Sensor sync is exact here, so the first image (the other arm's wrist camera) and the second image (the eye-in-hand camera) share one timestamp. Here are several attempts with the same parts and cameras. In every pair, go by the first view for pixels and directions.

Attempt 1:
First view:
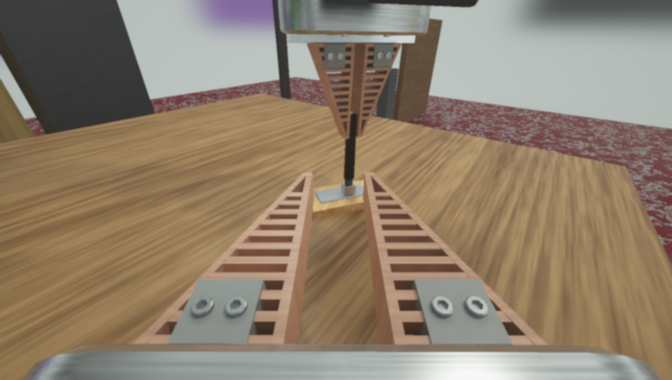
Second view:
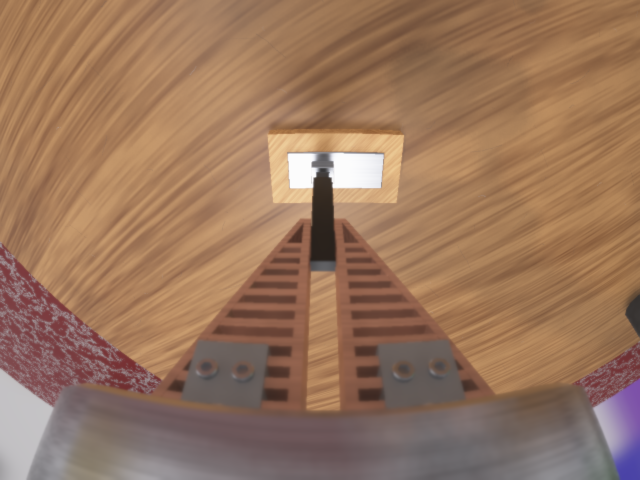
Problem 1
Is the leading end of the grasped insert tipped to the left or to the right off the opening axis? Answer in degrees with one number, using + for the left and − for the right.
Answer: 0.0
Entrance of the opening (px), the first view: (348,184)
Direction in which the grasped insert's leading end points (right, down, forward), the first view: [-0.01, 0.86, 0.51]

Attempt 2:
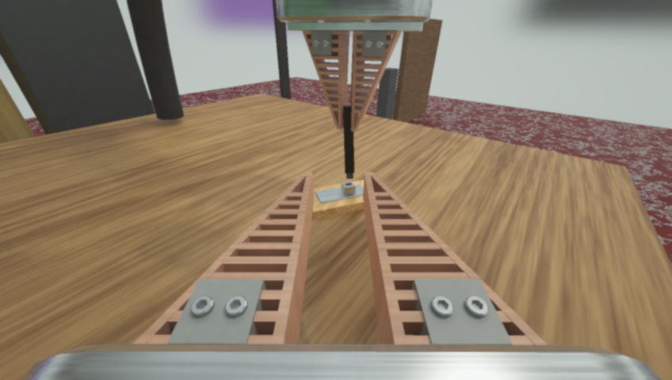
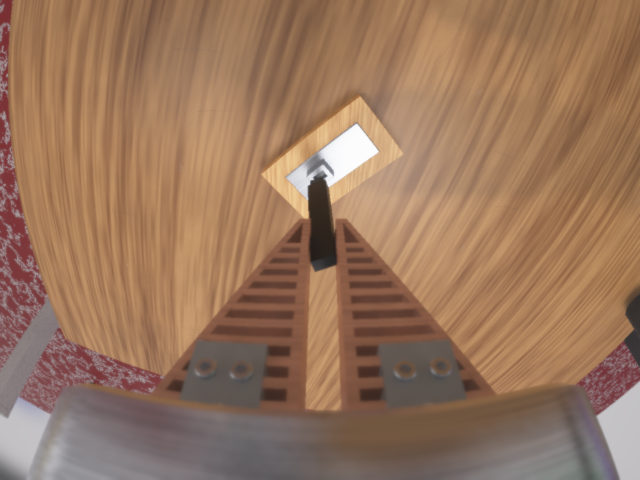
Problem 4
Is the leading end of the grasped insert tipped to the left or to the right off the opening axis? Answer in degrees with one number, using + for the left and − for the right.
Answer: -3.7
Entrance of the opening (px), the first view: (348,184)
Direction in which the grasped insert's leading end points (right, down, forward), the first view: [0.05, 0.84, 0.54]

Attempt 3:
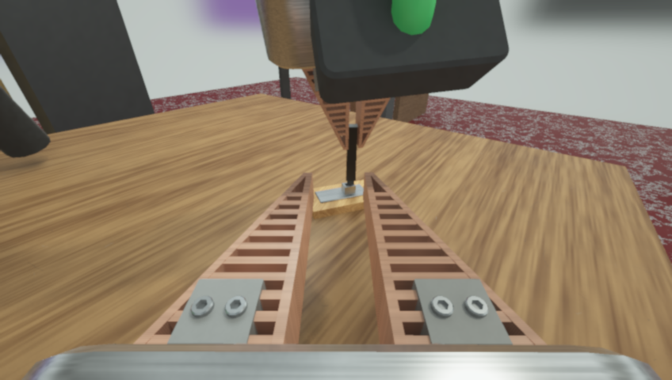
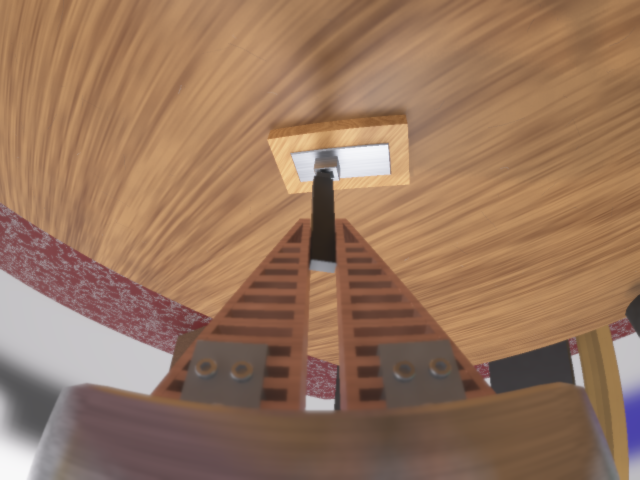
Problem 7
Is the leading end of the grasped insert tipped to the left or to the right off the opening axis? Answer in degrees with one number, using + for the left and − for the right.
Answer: -0.7
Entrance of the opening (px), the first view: (348,184)
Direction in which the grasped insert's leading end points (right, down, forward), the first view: [0.02, 0.65, 0.76]

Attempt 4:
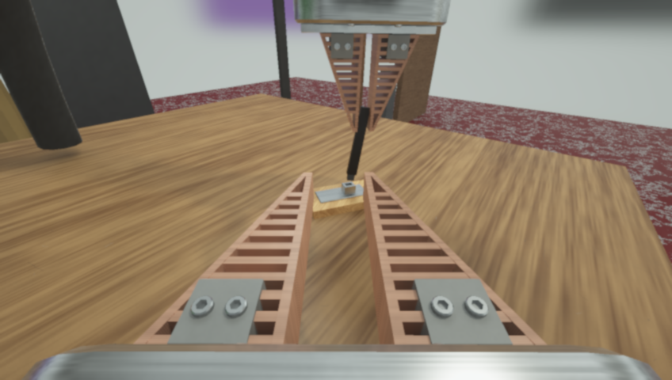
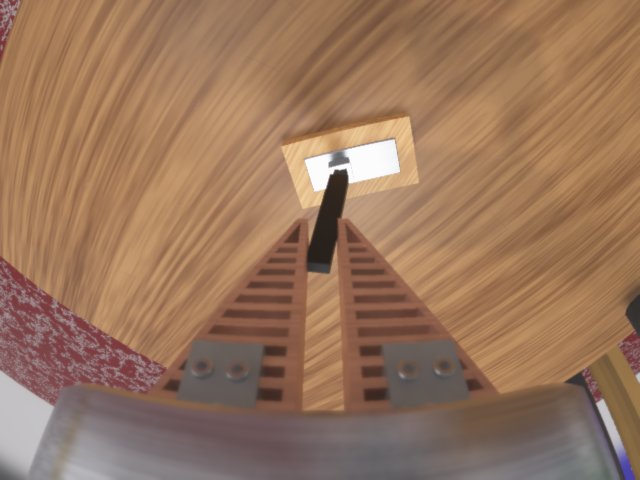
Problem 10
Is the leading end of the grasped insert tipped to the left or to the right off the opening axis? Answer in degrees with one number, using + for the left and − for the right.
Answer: 8.4
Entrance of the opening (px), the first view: (348,184)
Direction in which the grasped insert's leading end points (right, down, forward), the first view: [-0.16, 0.87, 0.46]

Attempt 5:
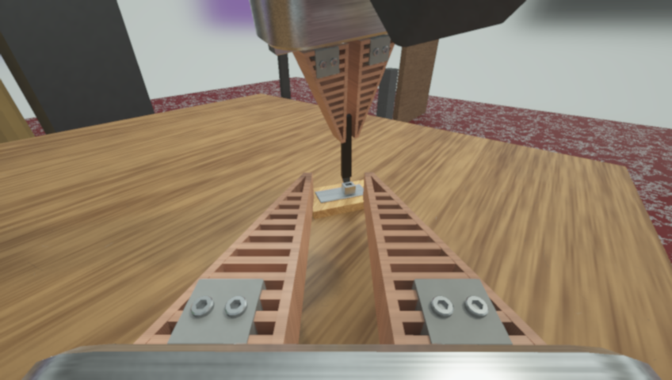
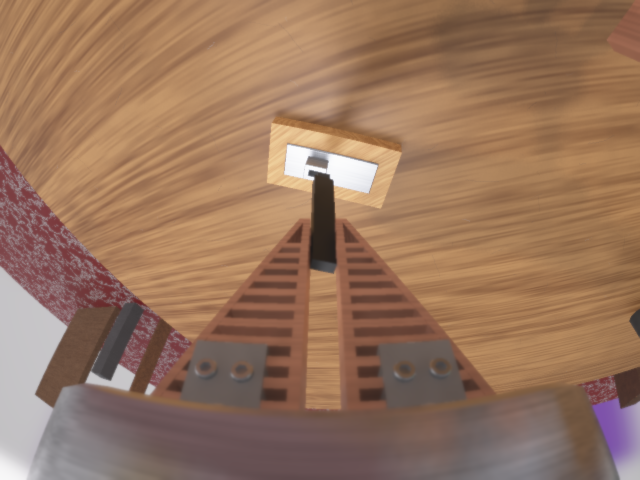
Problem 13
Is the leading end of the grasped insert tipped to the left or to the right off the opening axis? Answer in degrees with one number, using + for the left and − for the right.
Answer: -1.6
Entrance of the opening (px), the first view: (348,184)
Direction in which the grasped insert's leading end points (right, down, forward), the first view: [0.03, 0.72, 0.70]
